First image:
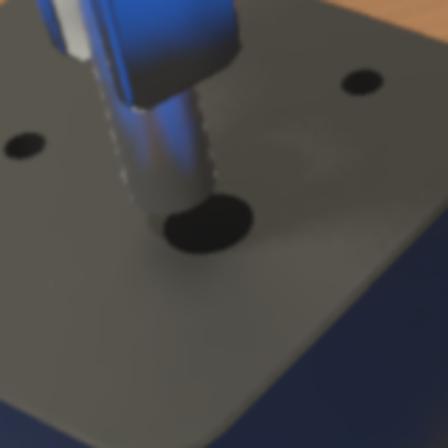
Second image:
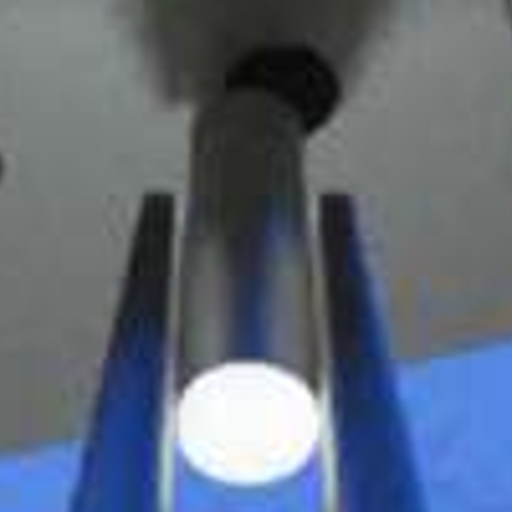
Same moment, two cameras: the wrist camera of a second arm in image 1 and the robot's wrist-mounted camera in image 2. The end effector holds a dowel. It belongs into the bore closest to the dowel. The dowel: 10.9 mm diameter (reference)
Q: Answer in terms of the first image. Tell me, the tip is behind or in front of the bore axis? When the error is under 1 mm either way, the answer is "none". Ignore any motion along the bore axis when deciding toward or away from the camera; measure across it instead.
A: Behind

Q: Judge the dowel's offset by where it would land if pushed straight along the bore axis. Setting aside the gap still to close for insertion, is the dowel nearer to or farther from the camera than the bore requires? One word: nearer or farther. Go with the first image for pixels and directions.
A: farther
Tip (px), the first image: (172,184)
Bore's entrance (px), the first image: (208,223)
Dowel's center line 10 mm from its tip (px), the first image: (156,119)
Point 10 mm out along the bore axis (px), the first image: (193,160)
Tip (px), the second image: (246,140)
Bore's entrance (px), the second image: (282,92)
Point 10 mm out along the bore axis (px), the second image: (284,154)
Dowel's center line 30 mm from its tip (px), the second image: (247,362)
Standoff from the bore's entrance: 5.3 mm
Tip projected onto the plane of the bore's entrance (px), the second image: (246,107)
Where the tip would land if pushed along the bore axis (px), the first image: (180,217)
